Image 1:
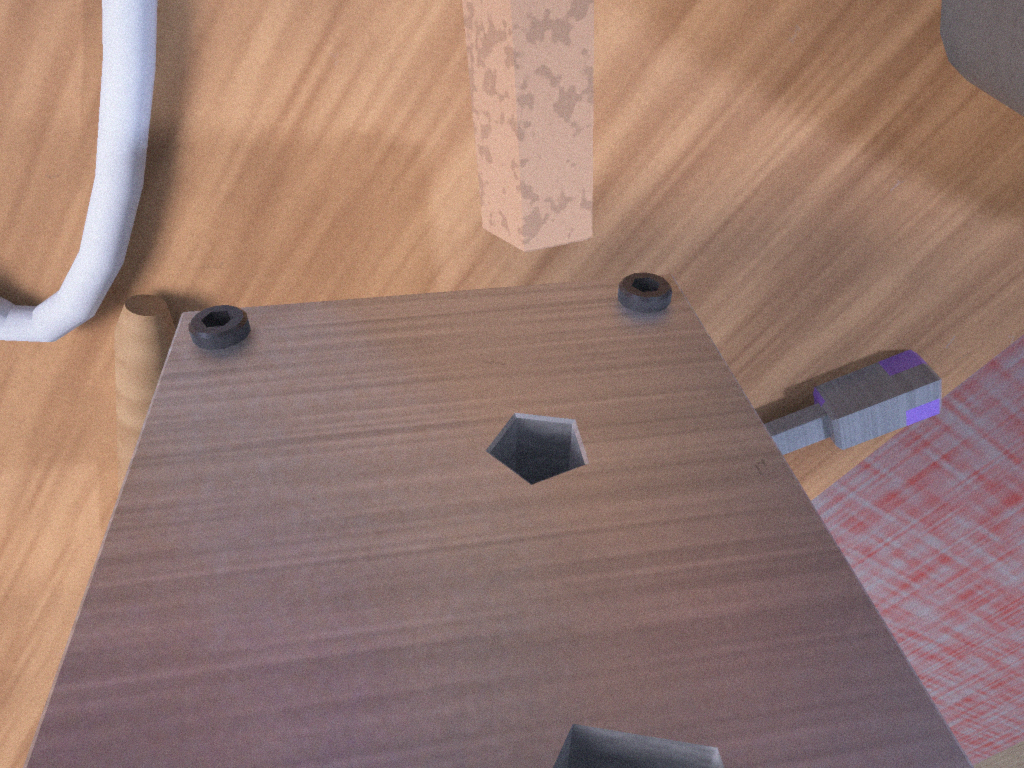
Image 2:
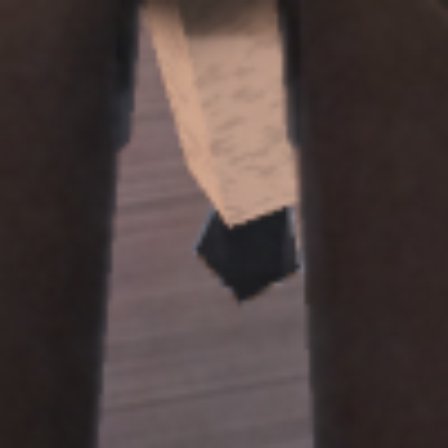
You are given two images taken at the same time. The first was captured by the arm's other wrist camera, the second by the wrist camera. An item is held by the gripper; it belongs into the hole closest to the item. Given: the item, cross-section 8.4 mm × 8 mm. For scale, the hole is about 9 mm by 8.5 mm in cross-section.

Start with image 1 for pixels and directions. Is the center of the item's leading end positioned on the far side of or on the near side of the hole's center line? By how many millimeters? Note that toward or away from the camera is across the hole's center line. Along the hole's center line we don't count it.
far side, 0.6 mm
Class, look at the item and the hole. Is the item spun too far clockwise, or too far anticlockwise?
clockwise
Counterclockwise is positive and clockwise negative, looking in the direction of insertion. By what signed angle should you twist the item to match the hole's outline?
+8°
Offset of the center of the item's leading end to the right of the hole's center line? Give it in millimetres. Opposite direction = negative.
-0.4
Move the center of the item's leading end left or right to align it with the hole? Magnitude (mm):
right, 0.4 mm
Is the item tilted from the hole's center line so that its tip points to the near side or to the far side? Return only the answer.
near side
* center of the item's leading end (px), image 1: x=541, y=227
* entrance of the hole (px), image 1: x=539, y=445
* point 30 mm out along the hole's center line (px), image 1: x=550, y=130
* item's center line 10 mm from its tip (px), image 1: x=536, y=90
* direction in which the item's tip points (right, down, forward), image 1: [0.06, 0.79, 0.60]
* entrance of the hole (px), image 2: x=250, y=240
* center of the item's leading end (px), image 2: x=247, y=166
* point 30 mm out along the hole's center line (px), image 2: x=254, y=147
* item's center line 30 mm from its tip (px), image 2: x=220, y=15
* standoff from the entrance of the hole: 22.4 mm
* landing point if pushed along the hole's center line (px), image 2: x=245, y=233
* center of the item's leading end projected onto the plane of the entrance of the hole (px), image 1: x=534, y=440
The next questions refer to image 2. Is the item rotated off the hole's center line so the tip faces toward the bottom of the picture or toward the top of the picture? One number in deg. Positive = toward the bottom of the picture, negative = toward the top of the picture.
2
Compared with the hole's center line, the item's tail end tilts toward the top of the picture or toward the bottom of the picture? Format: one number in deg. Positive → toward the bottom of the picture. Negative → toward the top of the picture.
-2
